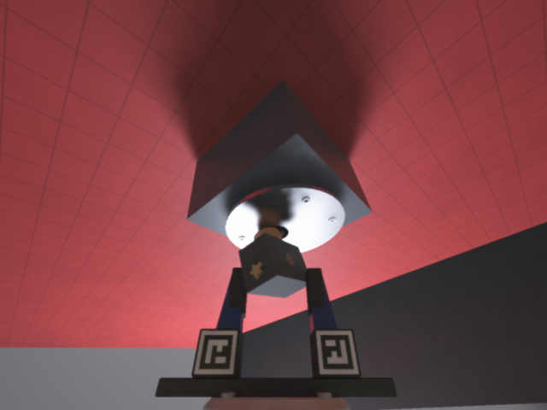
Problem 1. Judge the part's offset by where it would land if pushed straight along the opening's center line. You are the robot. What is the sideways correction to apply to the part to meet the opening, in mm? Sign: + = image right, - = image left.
+4.8 mm
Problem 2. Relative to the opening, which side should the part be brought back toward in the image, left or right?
Right
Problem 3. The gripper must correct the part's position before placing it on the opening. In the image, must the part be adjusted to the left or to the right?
To the right
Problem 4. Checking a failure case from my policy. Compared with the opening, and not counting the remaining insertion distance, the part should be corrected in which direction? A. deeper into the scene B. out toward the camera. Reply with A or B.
A
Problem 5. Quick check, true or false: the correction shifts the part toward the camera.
False
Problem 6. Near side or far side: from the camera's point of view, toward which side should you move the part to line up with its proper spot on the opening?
Far side
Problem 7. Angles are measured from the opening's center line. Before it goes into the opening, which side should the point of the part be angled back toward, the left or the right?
It should be angled back toward the right.
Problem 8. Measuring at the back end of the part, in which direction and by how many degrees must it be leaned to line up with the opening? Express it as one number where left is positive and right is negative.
+10°
